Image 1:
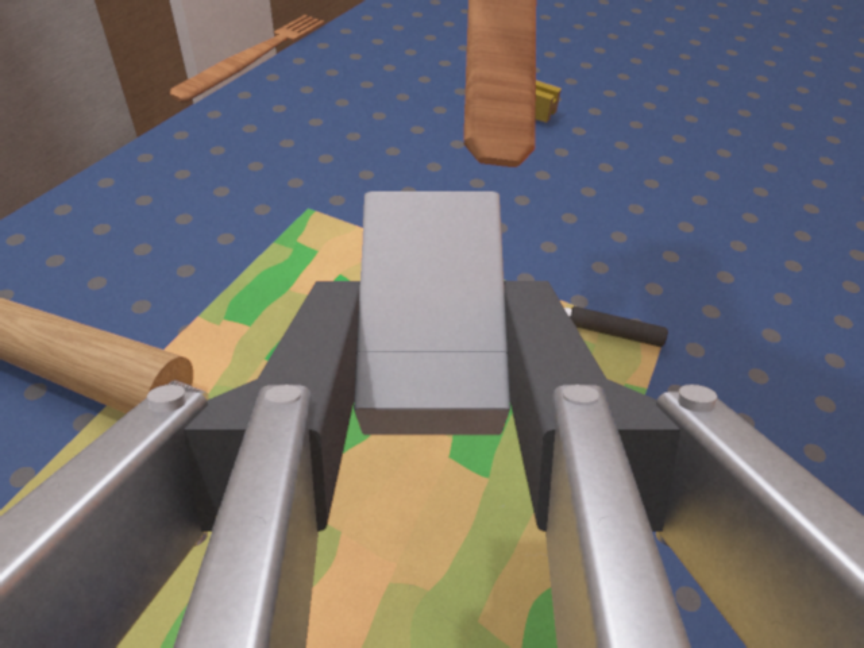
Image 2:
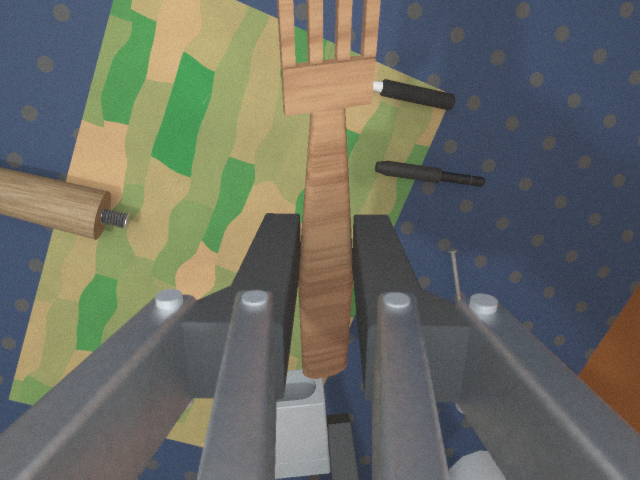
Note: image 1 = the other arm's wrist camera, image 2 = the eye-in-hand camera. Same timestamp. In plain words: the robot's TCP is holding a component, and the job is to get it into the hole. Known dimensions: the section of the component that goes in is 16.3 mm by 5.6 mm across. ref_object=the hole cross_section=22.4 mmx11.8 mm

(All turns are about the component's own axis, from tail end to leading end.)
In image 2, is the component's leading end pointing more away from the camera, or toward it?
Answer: away

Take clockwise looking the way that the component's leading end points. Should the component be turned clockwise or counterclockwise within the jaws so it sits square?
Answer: clockwise

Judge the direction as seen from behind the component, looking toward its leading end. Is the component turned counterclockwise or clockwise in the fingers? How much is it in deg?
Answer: counterclockwise, 16°
